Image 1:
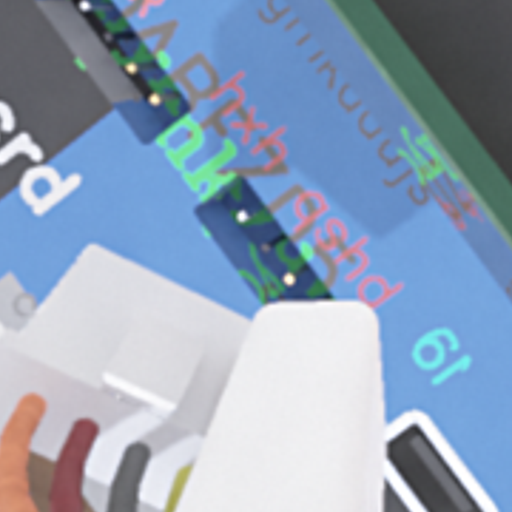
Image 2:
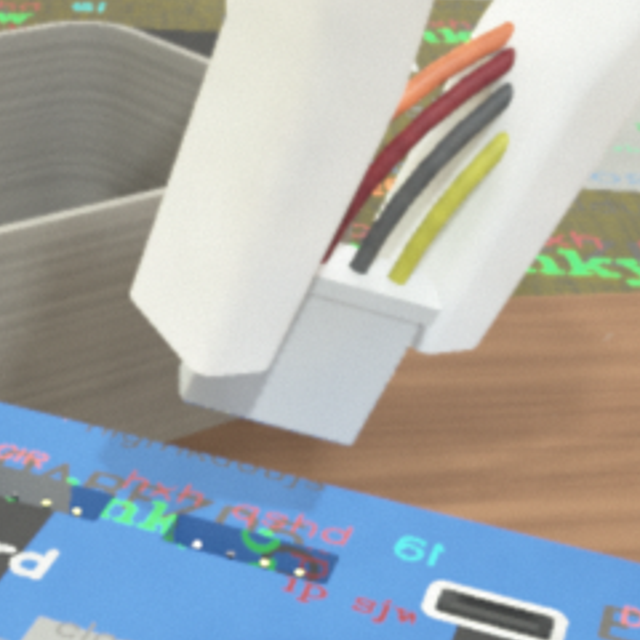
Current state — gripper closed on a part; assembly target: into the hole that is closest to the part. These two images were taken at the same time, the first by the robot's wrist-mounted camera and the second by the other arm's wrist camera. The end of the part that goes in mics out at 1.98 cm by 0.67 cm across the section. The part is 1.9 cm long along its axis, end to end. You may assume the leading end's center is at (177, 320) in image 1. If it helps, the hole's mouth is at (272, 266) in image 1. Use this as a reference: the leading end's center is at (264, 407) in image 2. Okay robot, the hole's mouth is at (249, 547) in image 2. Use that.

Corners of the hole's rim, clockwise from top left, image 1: (190, 210), (240, 171), (355, 324), (304, 362)
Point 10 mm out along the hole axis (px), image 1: (237, 290)
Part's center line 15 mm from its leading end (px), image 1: (126, 414)
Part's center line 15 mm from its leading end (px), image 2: (323, 292)
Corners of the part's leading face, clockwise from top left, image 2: (178, 366), (345, 412), (351, 448), (179, 401)
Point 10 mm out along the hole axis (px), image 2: (263, 475)
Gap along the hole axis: 19 mm
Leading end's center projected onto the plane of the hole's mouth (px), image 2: (238, 553)
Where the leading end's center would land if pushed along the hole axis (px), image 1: (255, 269)
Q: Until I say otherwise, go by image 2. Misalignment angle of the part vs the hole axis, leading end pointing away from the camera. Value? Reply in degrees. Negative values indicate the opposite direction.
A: 4.4
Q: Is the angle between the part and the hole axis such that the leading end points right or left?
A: Left
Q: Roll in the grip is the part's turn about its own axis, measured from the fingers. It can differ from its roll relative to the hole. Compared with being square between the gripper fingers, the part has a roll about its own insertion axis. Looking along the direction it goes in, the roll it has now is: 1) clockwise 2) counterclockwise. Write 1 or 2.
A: 1
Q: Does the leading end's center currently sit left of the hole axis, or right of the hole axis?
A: Left
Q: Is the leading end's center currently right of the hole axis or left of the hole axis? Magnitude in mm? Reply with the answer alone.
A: Left, 1 mm
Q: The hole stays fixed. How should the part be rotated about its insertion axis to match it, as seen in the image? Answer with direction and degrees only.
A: clockwise 21.7 degrees
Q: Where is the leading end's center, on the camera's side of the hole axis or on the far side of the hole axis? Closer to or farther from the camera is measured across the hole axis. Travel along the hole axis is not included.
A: Camera's side
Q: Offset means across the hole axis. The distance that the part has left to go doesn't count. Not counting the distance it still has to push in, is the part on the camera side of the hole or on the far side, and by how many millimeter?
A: On the camera side, 2 mm.
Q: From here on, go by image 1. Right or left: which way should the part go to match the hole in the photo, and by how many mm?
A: Right, 2 mm
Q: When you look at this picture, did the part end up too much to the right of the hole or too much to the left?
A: left
